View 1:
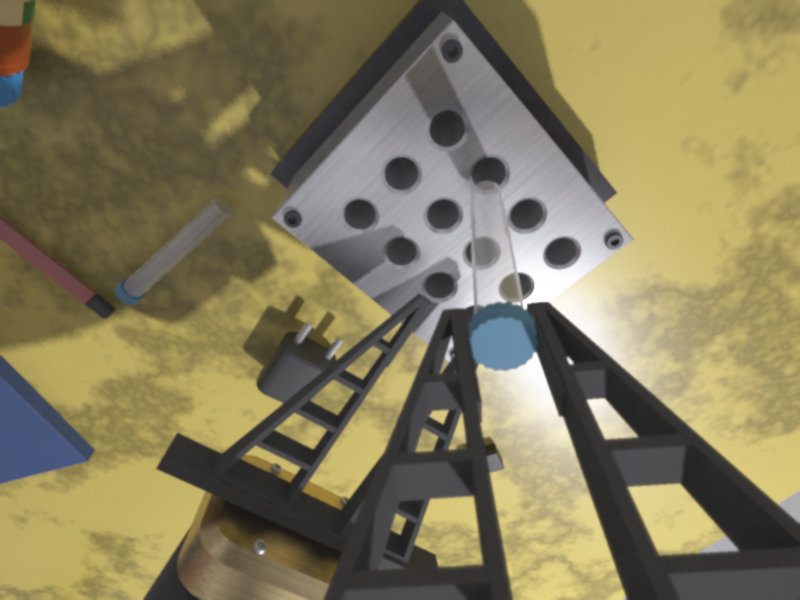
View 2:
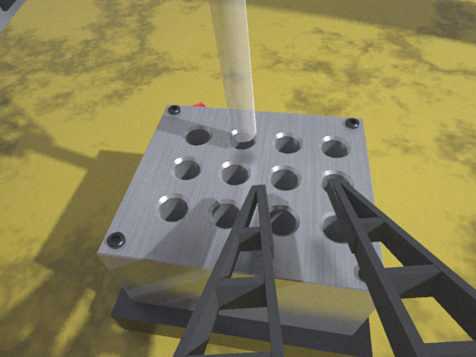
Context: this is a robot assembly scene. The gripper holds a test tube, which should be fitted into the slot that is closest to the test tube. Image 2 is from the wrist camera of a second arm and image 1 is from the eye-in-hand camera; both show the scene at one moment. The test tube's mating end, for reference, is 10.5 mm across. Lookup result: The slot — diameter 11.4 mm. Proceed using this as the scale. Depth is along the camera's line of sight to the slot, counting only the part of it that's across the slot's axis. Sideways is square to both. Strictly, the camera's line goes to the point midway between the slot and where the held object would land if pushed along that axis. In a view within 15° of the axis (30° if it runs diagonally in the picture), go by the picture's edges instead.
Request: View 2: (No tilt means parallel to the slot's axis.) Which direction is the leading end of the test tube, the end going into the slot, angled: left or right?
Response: right
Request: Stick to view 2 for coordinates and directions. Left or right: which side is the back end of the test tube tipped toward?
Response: Left
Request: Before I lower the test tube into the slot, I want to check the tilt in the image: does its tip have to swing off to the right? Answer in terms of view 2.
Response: No
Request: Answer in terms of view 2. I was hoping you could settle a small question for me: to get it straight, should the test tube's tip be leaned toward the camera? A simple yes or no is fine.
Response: Yes
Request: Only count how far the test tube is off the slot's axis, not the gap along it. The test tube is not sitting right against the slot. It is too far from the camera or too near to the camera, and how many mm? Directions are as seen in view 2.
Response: Too near to the camera, by 4.6 mm.
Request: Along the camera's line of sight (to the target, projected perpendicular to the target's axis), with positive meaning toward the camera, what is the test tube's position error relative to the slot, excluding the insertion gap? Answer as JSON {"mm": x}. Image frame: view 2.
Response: {"mm": 4.6}
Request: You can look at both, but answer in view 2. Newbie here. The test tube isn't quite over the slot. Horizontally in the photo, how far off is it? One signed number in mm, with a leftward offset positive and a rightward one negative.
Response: -1.1 mm
